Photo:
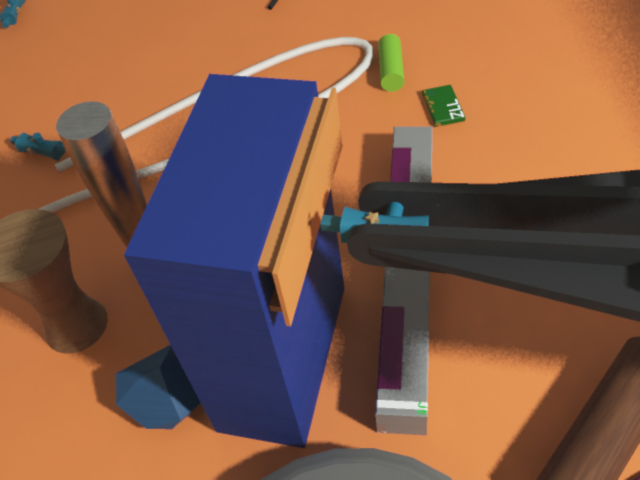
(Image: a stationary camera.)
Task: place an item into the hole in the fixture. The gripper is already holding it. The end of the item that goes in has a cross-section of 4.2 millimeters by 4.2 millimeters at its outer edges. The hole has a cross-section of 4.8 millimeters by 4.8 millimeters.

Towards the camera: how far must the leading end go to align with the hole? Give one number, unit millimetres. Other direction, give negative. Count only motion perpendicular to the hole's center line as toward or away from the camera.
0

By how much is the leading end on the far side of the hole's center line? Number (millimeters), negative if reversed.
0

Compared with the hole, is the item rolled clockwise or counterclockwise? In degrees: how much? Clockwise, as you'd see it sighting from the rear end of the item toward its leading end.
Hard to tell from this view: somewhere between 5.0 degrees clockwise and 32.0 degrees counterclockwise. A closer look or another angle would help.

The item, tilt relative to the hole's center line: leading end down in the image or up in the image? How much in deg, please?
Down, 0.1 degrees

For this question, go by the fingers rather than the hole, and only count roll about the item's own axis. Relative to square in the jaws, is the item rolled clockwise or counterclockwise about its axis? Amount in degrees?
Hard to tell from this view: probably between 22.0 degrees clockwise and 15.0 degrees counterclockwise. A closer look or another angle would help.
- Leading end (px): (322, 222)
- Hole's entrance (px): (309, 220)
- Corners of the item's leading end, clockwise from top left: (322, 213), (324, 221), (321, 231), (320, 223)
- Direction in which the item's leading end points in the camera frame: [-0.97, -0.11, 0.22]
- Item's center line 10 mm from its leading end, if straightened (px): (351, 225)
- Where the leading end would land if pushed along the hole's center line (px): (309, 221)
